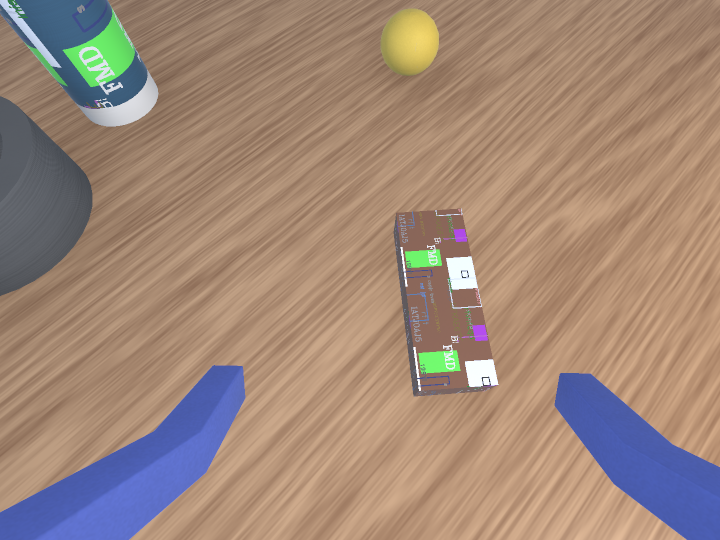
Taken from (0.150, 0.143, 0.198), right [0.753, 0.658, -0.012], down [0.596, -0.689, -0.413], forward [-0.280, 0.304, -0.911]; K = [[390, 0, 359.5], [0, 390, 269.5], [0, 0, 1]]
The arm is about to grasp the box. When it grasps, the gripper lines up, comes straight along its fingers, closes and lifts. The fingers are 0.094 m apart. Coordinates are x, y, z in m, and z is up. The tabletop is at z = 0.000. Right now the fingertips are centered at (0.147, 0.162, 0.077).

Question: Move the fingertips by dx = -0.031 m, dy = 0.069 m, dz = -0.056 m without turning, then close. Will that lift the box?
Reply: Yes
